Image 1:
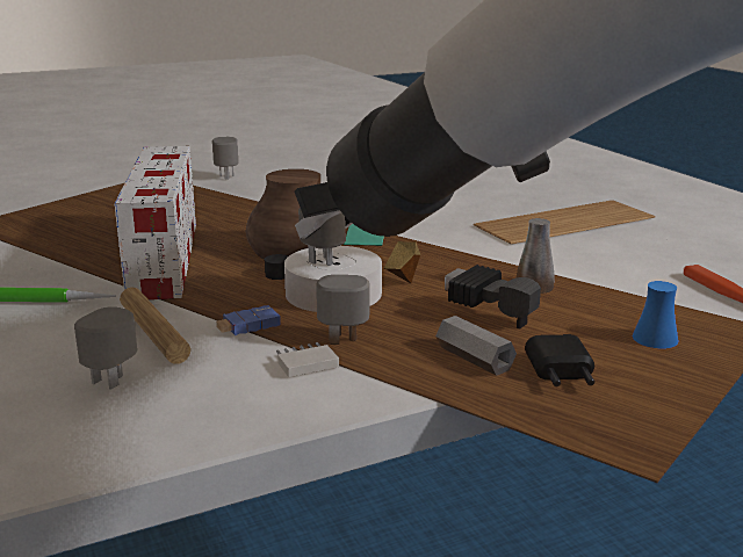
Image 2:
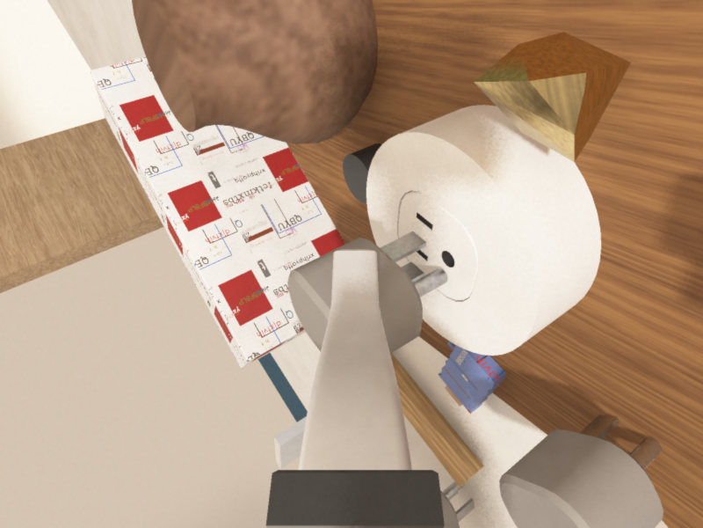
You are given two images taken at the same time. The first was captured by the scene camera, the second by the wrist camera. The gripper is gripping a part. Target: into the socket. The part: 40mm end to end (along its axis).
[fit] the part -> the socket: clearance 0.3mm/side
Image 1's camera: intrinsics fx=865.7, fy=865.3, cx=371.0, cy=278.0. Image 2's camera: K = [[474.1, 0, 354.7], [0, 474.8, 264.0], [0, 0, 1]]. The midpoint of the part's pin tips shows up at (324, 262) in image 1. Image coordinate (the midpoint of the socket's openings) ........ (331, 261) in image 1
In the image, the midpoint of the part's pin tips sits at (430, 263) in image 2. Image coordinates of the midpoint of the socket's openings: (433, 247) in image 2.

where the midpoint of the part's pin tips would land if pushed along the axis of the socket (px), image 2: (431, 262)
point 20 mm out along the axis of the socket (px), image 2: (379, 277)
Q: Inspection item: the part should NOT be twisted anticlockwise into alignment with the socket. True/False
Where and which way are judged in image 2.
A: True
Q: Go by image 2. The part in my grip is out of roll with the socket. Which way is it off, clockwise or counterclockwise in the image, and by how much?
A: Counterclockwise, by 3°.
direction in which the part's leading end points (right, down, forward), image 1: [0.03, 0.93, 0.36]
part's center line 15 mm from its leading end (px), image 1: (323, 242)
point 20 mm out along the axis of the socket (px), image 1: (331, 234)
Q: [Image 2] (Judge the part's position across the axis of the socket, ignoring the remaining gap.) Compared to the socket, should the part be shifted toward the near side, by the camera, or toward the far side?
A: Toward the near side, 5.3 mm.
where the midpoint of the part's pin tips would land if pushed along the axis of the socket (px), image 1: (324, 263)
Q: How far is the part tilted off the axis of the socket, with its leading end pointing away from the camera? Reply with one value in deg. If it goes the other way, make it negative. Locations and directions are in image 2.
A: -2
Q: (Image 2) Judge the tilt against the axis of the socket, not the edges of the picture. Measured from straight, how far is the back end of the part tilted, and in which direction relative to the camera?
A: 2°, away from the camera
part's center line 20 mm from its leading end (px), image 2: (375, 293)
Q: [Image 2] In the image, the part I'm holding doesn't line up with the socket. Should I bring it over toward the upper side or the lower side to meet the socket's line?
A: upper
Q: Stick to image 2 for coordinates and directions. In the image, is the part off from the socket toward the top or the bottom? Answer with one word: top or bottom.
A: bottom
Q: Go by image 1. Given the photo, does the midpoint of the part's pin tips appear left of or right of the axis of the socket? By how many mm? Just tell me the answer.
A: 5.2 mm left
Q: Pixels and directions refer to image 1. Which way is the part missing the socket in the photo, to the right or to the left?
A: It's missing it to the left.
